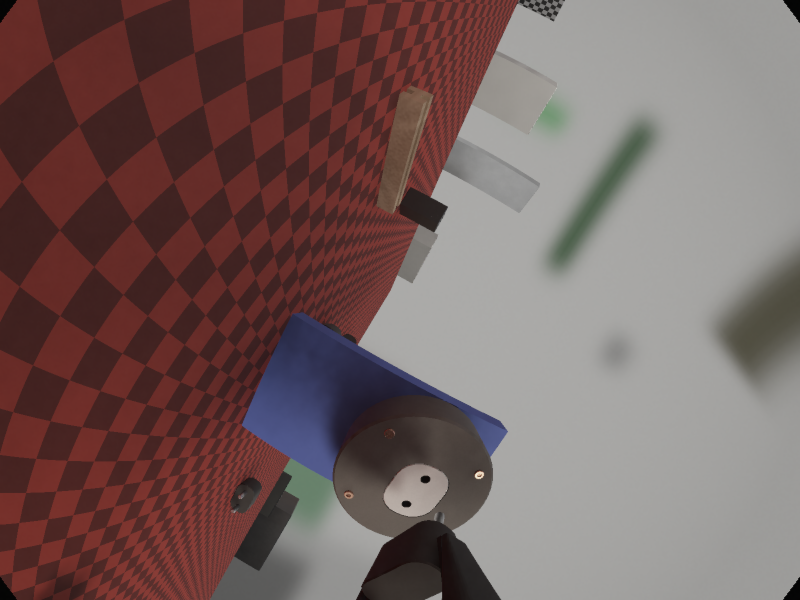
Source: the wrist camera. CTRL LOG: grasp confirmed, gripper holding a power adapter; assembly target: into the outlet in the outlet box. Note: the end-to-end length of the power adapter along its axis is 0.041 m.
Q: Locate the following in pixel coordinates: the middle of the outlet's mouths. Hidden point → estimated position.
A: (415,492)
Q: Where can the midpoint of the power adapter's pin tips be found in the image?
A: (424,525)
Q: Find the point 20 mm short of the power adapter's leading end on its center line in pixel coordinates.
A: (415,552)
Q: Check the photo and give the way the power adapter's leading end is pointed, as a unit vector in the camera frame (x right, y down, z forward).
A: [0.24, 0.10, 0.97]
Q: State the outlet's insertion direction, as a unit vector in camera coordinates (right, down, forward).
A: [0.03, 0.00, 1.00]
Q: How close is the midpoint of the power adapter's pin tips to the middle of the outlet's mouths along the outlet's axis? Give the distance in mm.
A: 24 mm
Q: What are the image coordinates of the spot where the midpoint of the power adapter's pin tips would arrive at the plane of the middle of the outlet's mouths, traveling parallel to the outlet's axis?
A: (422,496)
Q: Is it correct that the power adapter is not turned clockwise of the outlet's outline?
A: No
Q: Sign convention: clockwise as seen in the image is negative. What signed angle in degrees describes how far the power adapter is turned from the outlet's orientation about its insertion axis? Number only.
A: -14
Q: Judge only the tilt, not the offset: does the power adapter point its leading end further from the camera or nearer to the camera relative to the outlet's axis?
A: further
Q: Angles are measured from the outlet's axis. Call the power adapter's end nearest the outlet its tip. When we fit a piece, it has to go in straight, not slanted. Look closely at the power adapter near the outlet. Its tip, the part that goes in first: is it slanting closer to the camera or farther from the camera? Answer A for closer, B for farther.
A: B
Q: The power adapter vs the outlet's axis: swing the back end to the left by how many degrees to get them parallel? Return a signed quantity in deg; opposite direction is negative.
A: -12
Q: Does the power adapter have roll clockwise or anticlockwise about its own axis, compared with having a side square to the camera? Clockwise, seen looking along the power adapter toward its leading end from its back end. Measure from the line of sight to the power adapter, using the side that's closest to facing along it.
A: clockwise
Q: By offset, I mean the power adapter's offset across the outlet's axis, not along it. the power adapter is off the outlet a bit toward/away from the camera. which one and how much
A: away, 3 mm
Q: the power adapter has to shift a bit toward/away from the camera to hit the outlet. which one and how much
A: toward, 3 mm
